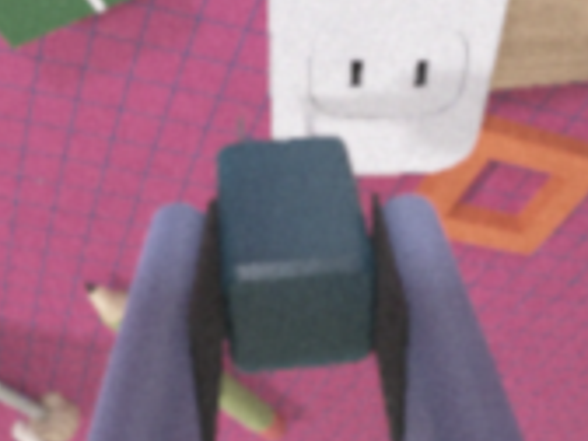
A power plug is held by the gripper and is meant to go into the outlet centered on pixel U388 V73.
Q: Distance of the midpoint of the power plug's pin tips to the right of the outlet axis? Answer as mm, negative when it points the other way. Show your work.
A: Tip at (274, 127), outlet at (388, 73)
Gap along the axis ≈ 9.3 mm
Pushed straight in, it lands at (274, 93)
Its miss has a component of 116.2 px to the left
Scale that way ≈ 5.13 px/mm
Offset = 116.2 / 5.13 = 22.7 mm
Final answer: -22.7

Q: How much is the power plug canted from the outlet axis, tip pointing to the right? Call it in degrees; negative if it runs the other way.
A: -5

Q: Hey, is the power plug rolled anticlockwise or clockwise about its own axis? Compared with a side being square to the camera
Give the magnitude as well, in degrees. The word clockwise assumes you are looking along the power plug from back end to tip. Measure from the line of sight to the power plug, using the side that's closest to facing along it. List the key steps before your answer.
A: Across its tip, its midline runs from (237, 130) to (312, 124)
Square to the camera, that would run from (237, 132) to (311, 122)
So it's rolled about 4° clockwise
Final answer: 4° clockwise

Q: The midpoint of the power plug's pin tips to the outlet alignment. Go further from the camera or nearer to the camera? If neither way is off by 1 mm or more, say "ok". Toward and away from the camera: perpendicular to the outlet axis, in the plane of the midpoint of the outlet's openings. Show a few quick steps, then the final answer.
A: Tip at (274, 127), outlet at (388, 73)
Gap along the axis ≈ 9.3 mm
Pushed straight in, it lands at (274, 93)
Its miss has a component of 11.2 px further from the camera
Scale that way ≈ 3.73 px/mm
Offset = 11.2 / 3.73 = 3.0 mm
Final answer: nearer

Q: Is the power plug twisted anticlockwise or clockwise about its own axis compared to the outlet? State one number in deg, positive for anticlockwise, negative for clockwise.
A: 1

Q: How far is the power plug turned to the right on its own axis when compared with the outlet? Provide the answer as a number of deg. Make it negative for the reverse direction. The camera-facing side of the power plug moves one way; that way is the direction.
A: -1

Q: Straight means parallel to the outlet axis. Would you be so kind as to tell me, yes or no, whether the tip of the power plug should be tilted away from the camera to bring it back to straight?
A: No

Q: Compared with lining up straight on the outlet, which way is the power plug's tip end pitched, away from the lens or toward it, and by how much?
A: Away from the lens, 13°
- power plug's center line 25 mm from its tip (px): (286, 209)
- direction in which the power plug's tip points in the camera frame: [-0.13, -0.61, 0.78]
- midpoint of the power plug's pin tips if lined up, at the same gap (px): (394, 106)
